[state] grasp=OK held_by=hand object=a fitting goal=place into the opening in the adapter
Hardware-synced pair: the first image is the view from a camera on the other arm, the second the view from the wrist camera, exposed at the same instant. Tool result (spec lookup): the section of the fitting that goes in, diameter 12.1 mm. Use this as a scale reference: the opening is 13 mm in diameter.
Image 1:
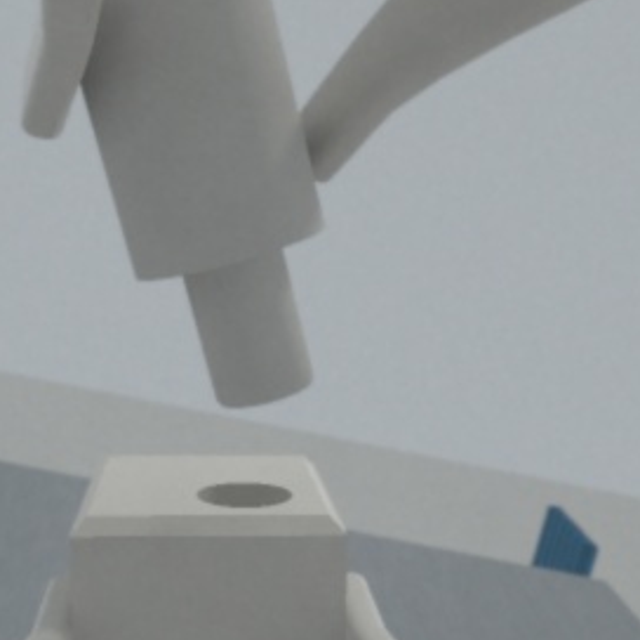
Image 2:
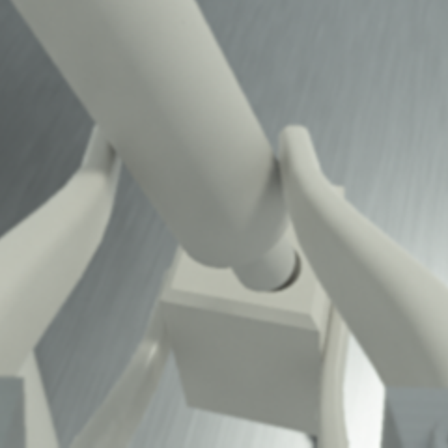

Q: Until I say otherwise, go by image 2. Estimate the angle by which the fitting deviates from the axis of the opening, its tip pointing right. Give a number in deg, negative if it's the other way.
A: 16
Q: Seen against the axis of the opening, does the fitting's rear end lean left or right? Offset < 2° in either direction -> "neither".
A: Left
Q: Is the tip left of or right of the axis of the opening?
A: Left
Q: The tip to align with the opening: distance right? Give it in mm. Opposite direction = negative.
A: 1.1
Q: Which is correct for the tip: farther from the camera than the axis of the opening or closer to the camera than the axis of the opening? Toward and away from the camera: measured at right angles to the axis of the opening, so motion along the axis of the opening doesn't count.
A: Closer
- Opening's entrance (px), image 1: (244, 494)
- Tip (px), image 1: (266, 391)
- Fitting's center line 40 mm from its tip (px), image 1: (177, 51)
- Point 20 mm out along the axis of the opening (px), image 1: (244, 345)
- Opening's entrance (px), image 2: (271, 265)
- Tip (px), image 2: (266, 264)
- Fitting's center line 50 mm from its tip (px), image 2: (162, 92)
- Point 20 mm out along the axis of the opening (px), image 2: (265, 206)
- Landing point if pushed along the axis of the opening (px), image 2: (271, 310)
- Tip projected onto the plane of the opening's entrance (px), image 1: (265, 516)
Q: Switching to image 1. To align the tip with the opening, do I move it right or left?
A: Left
